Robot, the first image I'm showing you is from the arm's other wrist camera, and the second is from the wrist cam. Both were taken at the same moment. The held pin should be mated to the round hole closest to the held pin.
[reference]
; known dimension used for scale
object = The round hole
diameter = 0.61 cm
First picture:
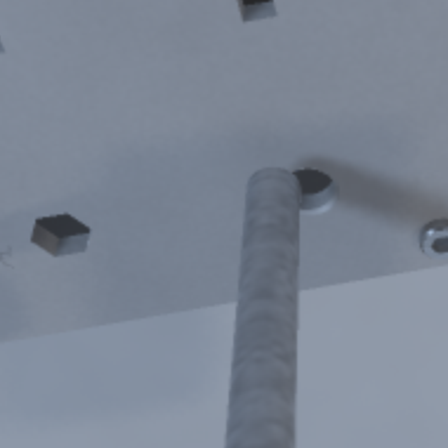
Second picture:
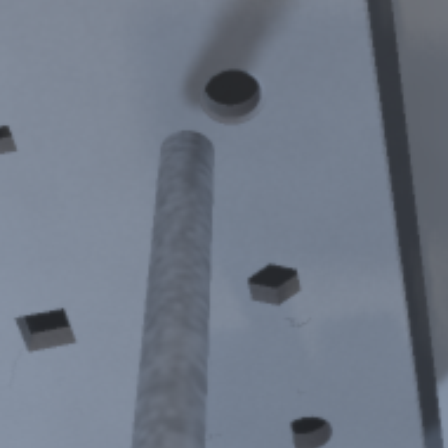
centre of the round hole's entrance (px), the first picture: (307, 192)
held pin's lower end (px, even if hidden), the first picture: (273, 185)
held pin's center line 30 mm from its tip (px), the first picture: (262, 411)
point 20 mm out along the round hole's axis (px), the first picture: (312, 332)
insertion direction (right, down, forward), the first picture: [-0.12, -0.61, 0.79]
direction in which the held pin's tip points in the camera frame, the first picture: [-0.09, -0.55, 0.83]
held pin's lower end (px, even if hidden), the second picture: (187, 149)
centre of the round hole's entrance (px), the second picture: (232, 96)
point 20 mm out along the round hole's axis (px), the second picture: (245, 218)
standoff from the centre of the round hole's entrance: 4.1 mm
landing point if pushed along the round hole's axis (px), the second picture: (186, 126)
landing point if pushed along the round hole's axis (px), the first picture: (273, 159)
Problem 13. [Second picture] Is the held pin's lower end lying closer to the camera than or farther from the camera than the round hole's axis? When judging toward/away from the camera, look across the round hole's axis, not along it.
farther
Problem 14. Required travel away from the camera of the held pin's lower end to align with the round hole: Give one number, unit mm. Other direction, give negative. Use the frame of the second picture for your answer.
-3.3
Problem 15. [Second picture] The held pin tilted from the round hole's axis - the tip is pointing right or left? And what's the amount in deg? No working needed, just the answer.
right, 4 degrees
